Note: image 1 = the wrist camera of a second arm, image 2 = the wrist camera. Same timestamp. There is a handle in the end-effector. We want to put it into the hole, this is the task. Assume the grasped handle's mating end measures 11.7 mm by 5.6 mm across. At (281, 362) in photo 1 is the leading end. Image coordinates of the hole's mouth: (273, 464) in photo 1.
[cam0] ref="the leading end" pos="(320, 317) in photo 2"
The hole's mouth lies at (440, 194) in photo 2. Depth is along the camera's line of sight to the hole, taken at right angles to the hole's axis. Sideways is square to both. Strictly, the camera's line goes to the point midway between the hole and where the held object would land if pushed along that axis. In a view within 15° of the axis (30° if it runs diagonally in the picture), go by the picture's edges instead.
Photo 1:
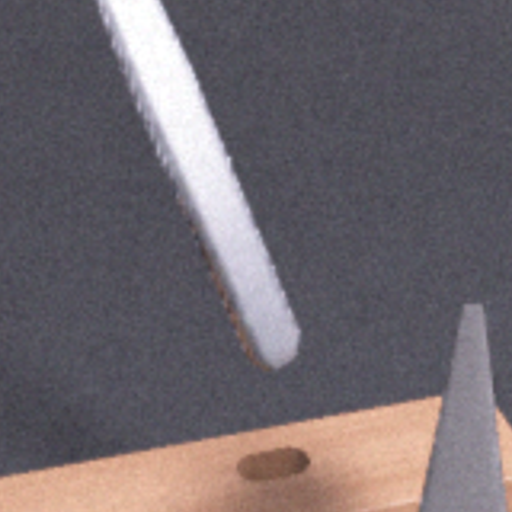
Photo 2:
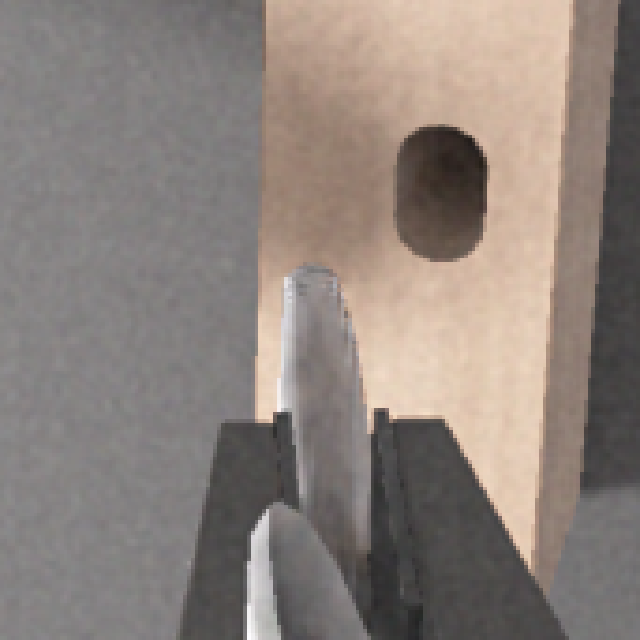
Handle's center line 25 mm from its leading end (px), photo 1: (233, 250)
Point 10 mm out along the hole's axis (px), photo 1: (273, 427)
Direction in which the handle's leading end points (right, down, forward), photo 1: [0.30, 0.87, 0.39]
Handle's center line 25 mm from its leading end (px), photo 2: (323, 363)
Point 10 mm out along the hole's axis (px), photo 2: (421, 233)
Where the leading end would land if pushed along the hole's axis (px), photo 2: (388, 190)
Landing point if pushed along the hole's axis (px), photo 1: (281, 480)

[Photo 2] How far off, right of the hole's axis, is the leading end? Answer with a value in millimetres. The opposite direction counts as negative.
-5

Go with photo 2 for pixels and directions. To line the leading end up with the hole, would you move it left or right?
Right

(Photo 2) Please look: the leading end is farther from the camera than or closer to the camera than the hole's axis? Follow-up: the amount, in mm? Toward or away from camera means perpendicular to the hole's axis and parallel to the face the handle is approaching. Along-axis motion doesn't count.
2 mm farther

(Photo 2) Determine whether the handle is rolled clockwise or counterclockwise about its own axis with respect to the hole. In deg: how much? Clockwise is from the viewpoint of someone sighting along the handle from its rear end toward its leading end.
18° counterclockwise

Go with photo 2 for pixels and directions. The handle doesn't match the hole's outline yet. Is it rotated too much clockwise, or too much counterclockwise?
It's rotated too much counterclockwise.

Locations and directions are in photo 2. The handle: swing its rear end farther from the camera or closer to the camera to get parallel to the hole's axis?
Farther

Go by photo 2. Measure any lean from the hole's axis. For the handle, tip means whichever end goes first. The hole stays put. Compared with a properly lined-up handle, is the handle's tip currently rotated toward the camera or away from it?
The tip is rotated 22° away from the camera.

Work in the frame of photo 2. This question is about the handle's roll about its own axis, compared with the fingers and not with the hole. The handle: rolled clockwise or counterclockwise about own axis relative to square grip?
Counterclockwise

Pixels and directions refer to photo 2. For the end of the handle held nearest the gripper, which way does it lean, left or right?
right

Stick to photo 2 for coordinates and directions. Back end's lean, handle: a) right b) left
a

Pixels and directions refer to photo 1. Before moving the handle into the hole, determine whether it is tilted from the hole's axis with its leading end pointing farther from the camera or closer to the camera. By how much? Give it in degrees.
9° closer

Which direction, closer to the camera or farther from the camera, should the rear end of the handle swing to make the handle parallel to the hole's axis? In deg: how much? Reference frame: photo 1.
9° closer
